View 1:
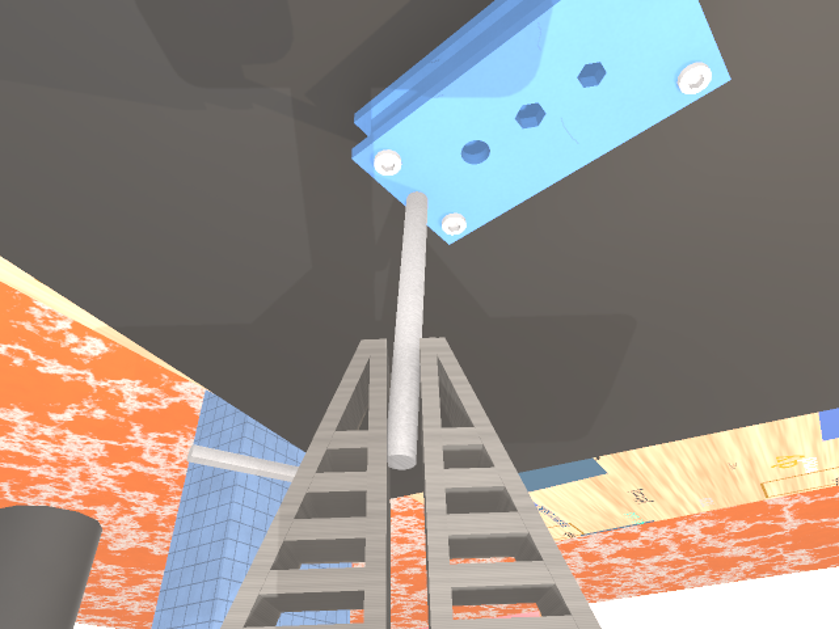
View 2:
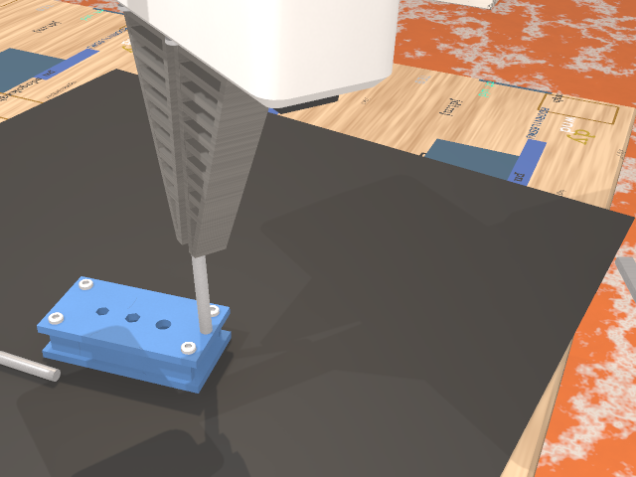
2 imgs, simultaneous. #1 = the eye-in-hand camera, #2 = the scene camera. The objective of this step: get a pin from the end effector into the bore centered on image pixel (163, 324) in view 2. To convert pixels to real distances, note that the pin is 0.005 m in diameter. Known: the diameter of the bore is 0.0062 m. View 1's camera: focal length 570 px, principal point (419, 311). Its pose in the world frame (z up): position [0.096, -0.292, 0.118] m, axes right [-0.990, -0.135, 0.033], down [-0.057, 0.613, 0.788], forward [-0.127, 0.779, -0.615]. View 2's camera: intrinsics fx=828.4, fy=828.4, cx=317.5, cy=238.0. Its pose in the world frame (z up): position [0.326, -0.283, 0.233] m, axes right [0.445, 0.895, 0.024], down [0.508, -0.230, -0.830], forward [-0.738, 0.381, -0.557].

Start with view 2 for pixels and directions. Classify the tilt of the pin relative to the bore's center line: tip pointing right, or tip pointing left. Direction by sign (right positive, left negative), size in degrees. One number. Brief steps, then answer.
Tip at (206, 329)
30 mm back along its center line: (200, 273)
If it were straight, that would be at (202, 269)
The difference has a component of 2.3 px left
At about 2.67 px/mm, that's 2.3 / 2.67 = 0.9 mm
Its back end leans asin(0.9 / 30) = 2° that way, so its tip points right
=> +2
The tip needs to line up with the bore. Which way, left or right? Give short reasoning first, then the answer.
Tip at (206, 329), bore at (163, 324)
Gap along the axis ≈ 0.4 mm
Pushed straight in, it lands at (206, 330)
Its miss has a component of 42.1 px right
Scale that way ≈ 2.53 px/mm
Offset = 42.1 / 2.53 = 16.6 mm
=> left
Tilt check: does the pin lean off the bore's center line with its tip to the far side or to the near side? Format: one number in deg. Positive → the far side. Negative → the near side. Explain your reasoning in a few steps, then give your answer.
If it were straight, the pin would be seen about 50° from end-on
It's seen about 45° from end-on
Its back end leans 50 - 45 = 5° to the near side, so its tip points to the far side
=> +5
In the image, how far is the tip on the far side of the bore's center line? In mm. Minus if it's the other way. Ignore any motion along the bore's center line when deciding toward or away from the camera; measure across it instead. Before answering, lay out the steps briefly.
View 2: tip at (206, 329), bore at (163, 324)
View 1: tip at (417, 200), bore at (475, 152)
Let g be the gap along the axis, d the offset away from view 2's camera, and s the offset to the right in view 2
s ≈ 16.6 mm
In view 2 it looks -4.1 mm out along the axis: 0.77 g + 0.63 d - 0.02 s = -4.1
In view 1 it looks -14.9 mm across the axis (right is positive): 0.82 d - 0.57 s = -14.9
Solving: g = 0.5 mm, d = -6.6 mm
=> -6.6
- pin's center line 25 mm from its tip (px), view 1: (412, 276)
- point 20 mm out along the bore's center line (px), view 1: (485, 216)
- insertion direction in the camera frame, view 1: [-0.03, -0.79, 0.61]
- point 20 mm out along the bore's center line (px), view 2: (159, 284)
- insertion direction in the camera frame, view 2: [-0.02, 0.83, 0.56]
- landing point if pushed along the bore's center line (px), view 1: (417, 199)
